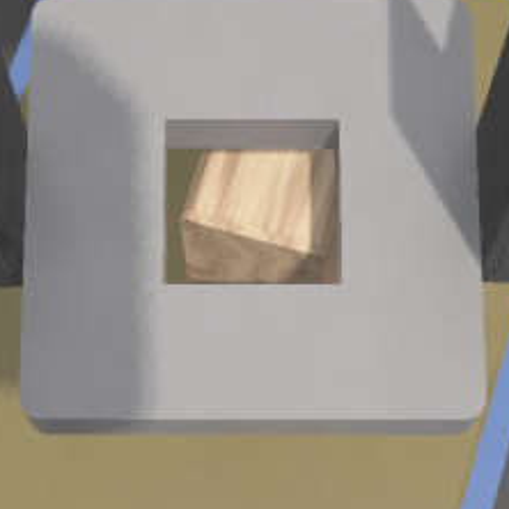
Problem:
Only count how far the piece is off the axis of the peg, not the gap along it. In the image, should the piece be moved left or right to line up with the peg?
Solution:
Right

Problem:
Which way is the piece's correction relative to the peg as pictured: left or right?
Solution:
Right

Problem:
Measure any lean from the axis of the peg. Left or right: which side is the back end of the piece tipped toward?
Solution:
Right

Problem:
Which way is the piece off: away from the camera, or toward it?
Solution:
toward

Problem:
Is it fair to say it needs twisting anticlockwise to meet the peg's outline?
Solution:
No

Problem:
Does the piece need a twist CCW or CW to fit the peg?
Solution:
It needs a 17.2° twist CW.

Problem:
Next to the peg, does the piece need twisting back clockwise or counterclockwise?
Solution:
clockwise
